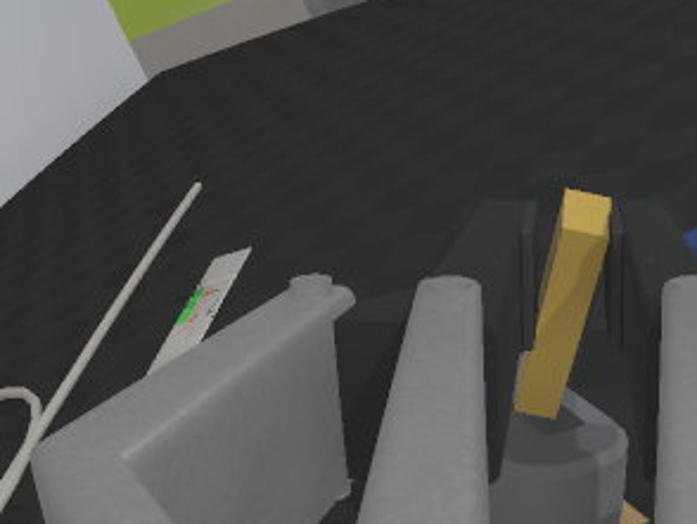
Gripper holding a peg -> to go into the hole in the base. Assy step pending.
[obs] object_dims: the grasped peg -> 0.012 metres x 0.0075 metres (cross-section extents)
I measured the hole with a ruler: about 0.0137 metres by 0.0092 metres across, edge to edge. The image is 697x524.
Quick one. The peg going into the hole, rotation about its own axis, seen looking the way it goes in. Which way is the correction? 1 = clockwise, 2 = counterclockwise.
2
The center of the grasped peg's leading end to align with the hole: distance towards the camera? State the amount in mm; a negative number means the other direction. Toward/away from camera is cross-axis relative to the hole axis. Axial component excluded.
-0.9
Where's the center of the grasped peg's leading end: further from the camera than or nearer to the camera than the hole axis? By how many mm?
Nearer, 0.9 mm
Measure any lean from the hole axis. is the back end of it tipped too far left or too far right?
right
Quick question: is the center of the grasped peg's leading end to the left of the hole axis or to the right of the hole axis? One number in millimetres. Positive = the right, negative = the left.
-1.9
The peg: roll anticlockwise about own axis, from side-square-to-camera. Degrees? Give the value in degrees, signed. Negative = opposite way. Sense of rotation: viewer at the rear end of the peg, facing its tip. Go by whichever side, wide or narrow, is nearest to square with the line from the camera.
7
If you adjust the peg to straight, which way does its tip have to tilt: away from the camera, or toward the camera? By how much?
Toward the camera, 16 degrees
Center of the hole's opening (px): [546, 414]
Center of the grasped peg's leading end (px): [537, 392]
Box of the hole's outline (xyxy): [506, 394, 588, 436]
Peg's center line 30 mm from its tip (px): [573, 260]
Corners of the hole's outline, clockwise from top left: [506, 404], [548, 394], [588, 424], [545, 436]
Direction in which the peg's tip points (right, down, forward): [-0.22, 0.84, 0.50]
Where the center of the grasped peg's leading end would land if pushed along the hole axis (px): [536, 416]
